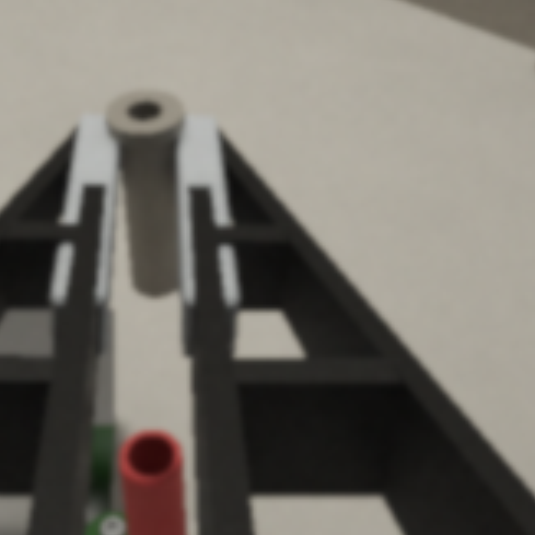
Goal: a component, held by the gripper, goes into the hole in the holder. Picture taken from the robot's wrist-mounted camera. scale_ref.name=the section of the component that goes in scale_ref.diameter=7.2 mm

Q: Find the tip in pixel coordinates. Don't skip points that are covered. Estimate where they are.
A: (157, 279)

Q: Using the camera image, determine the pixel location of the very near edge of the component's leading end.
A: (158, 298)

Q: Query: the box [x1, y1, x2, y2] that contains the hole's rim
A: [126, 434, 174, 476]

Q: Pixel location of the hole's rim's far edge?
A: (149, 434)

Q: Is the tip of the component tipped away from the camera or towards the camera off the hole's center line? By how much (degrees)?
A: 0°

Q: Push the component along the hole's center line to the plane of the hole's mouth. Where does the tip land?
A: (168, 441)

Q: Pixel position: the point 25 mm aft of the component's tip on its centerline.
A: (145, 126)

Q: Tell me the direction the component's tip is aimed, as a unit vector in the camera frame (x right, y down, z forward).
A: [0.05, 0.87, 0.50]

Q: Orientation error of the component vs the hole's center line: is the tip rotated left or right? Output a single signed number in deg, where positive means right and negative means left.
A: 0

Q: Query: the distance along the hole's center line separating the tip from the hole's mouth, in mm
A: 34 mm

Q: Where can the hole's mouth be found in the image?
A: (150, 455)

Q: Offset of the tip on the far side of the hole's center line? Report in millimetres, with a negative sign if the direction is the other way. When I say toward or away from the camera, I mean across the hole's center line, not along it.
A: 2

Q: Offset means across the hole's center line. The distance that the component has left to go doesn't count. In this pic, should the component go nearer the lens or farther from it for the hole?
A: Nearer
